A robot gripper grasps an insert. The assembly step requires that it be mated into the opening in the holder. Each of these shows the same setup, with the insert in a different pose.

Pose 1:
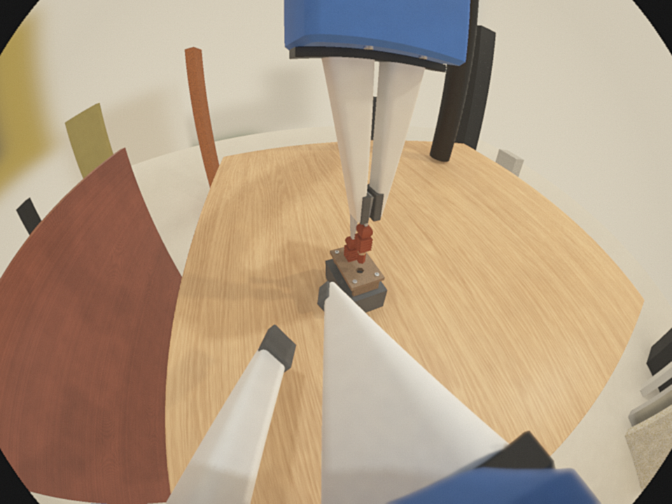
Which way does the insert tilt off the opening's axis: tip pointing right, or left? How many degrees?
0°
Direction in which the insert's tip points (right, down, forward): [-0.01, 0.74, 0.67]

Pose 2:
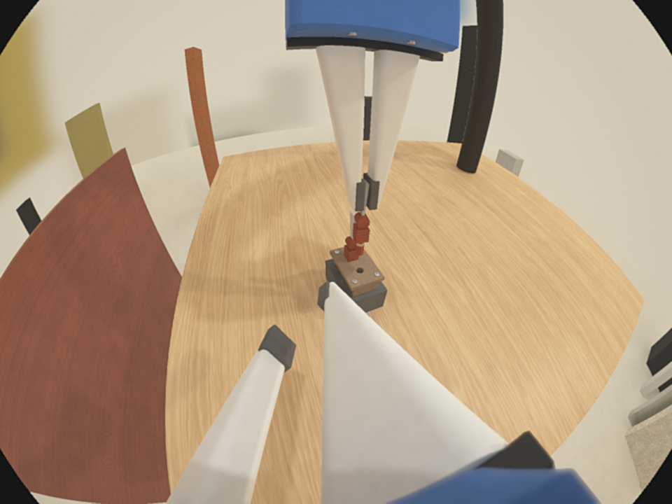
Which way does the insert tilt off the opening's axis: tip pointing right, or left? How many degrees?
Right, 1°
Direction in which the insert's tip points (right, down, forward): [0.00, 0.77, 0.64]

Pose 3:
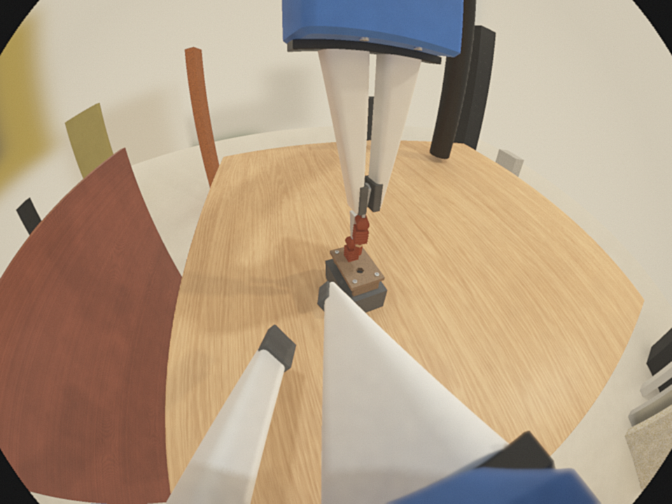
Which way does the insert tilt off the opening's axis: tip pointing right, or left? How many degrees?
Left, 2°
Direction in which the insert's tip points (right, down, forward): [-0.05, 0.73, 0.68]

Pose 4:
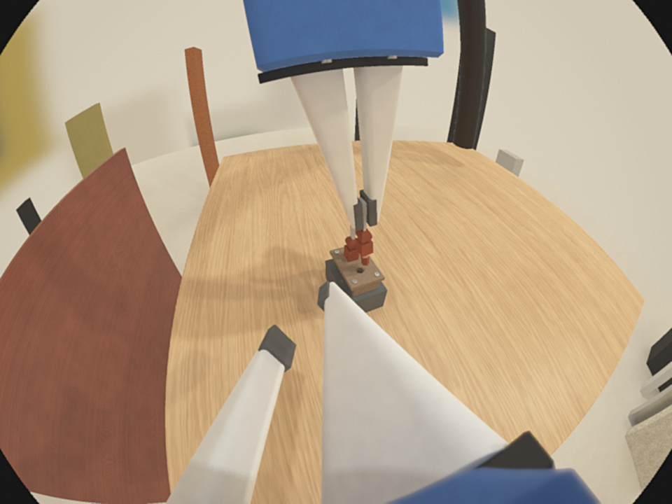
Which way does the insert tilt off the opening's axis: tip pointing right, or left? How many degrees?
Right, 7°
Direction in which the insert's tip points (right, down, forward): [0.12, 0.71, 0.70]

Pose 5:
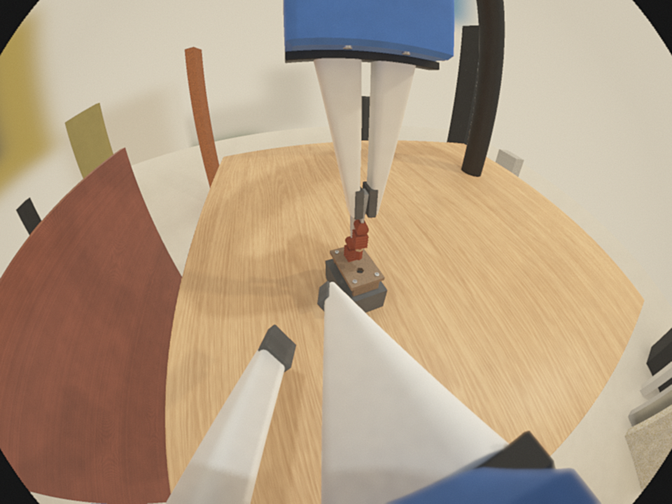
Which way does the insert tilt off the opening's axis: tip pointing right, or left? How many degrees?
0°
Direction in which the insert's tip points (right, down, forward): [-0.01, 0.74, 0.67]
